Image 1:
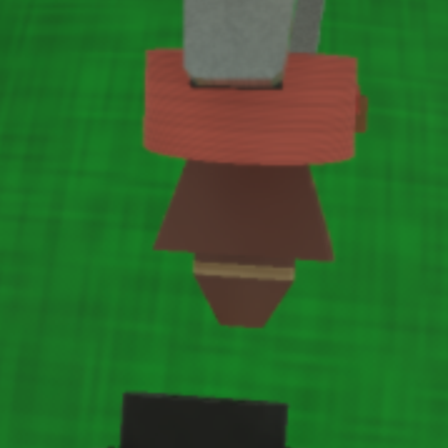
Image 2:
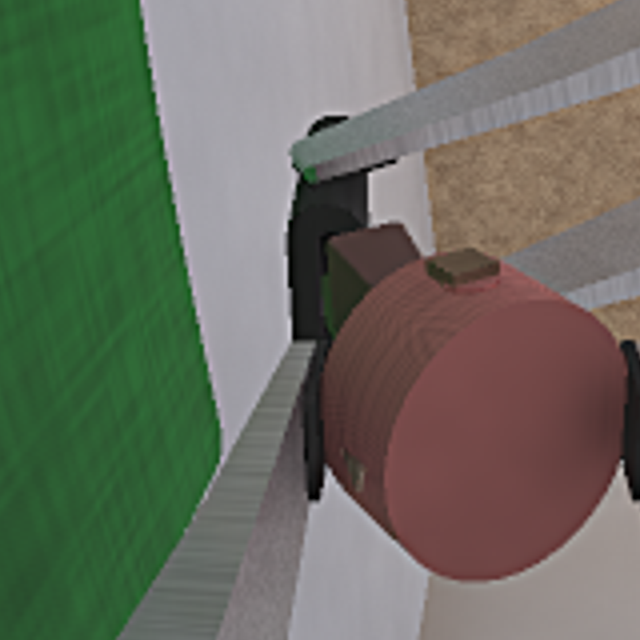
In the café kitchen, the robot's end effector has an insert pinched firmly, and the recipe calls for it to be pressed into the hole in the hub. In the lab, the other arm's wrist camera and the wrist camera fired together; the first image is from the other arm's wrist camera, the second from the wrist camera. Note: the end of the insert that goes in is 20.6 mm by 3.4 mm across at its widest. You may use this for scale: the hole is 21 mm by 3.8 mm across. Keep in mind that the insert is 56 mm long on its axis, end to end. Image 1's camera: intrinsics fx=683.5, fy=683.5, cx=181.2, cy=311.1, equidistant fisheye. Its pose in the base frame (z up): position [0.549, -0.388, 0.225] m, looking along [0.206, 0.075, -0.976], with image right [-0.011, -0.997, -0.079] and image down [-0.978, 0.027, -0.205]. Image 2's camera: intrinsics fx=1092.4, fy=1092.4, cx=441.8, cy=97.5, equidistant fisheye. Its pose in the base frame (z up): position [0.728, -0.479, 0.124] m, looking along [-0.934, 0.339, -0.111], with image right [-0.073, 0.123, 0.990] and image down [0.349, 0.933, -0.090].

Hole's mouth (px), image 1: [213, 399]
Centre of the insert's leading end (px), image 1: [241, 325]
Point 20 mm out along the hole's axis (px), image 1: [219, 305]
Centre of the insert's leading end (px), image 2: [327, 300]
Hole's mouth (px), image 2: [331, 288]
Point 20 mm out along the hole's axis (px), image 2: [327, 338]
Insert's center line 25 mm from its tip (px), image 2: [398, 356]
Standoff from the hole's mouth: 16.0 mm
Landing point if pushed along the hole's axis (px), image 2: [331, 262]
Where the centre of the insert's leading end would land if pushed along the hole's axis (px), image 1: [236, 401]

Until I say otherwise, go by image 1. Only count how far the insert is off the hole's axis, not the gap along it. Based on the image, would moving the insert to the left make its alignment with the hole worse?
No

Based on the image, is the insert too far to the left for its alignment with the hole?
No

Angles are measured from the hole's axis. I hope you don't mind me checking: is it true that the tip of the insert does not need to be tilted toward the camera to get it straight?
No

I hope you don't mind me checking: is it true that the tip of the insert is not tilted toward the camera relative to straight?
Yes

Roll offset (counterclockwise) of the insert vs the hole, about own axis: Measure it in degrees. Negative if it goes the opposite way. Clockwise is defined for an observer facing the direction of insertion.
+3

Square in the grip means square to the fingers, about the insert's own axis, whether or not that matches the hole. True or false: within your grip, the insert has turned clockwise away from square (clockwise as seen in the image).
False

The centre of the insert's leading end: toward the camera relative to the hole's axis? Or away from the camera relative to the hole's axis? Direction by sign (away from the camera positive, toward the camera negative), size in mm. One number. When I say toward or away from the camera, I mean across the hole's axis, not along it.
-0.8

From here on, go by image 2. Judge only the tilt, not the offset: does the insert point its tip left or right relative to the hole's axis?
Left

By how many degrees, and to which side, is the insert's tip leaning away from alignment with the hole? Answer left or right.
26 degrees, left

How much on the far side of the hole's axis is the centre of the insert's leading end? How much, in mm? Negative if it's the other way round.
-5.0

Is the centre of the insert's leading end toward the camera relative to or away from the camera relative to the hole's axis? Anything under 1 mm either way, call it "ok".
Toward
